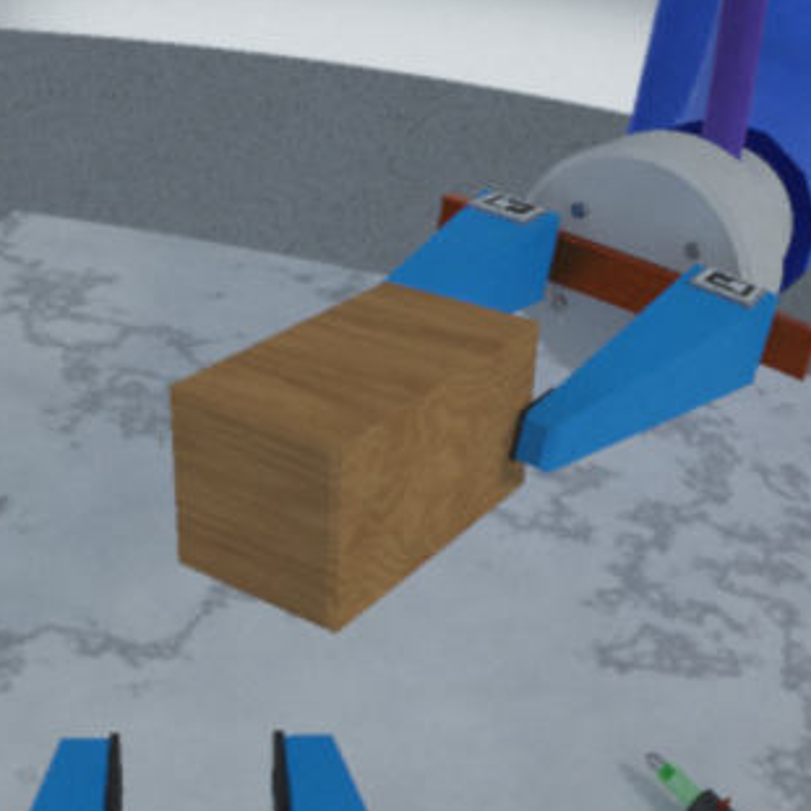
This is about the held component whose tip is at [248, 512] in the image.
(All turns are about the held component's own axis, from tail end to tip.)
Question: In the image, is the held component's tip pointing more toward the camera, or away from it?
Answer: toward
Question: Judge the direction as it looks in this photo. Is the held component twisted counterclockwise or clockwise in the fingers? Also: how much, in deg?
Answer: 7° counterclockwise
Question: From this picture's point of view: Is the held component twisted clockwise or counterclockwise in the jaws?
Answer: counterclockwise
